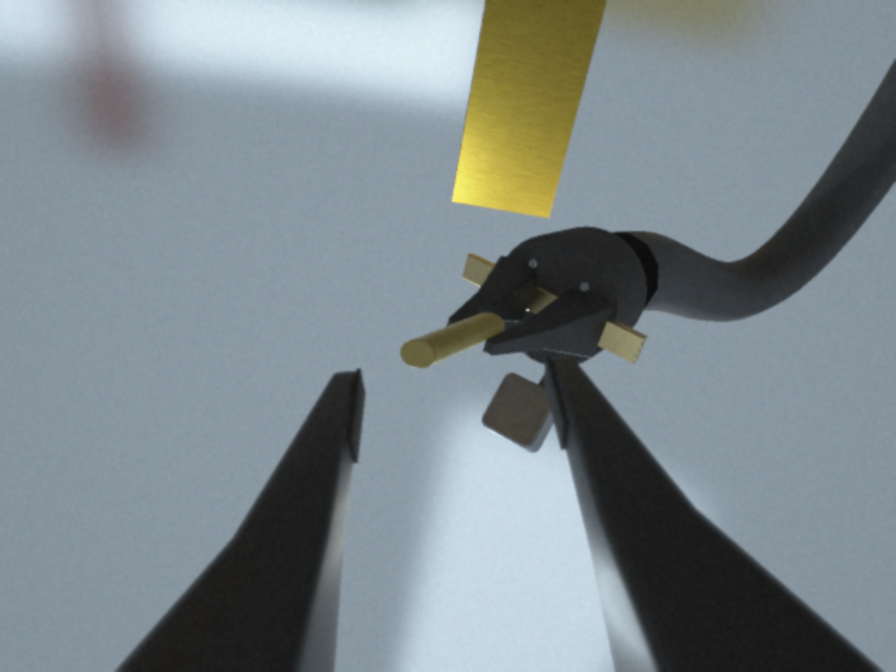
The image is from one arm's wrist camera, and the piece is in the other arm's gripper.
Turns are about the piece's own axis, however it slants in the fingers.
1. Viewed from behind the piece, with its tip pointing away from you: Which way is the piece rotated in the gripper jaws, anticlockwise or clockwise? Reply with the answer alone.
clockwise
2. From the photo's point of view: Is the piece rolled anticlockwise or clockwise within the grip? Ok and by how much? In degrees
anticlockwise, 29.9°
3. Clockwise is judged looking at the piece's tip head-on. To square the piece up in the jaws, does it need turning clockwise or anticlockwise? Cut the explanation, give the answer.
clockwise
